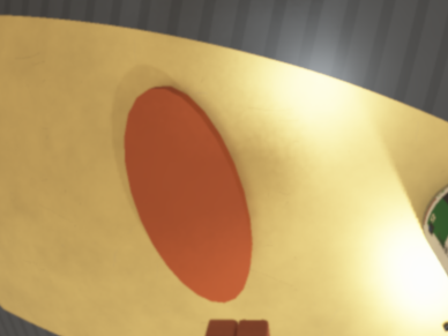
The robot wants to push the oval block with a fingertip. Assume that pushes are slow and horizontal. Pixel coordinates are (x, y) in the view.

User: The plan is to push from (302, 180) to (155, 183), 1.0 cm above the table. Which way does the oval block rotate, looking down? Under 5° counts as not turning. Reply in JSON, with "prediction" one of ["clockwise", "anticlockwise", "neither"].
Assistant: {"prediction": "anticlockwise"}

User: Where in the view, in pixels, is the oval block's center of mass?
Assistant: (190, 205)
